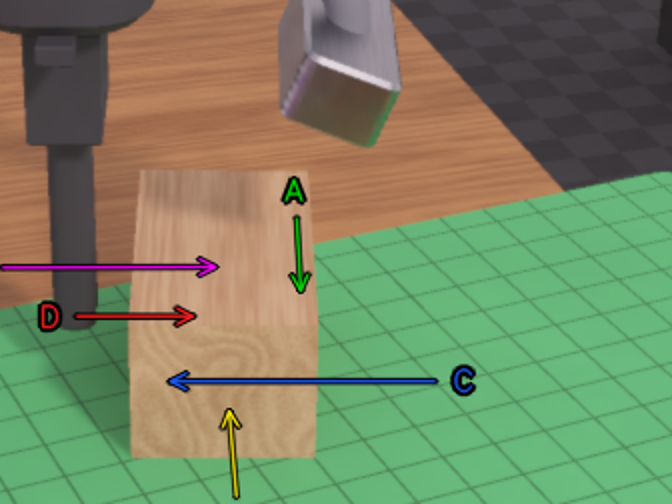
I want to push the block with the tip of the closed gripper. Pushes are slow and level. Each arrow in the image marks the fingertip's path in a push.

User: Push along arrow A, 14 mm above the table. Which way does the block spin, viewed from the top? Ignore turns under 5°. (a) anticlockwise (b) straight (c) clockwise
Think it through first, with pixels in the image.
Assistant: The push goes from (296, 218) to (300, 290).
In the image, it goes mostly down.
The center of mass is at (223, 307). Projected to the push's height, it's at (223, 334).
The push's line passes right of the center of mass.
Pushing down, right of the center of mass, turns it clockwise.
Answer: c
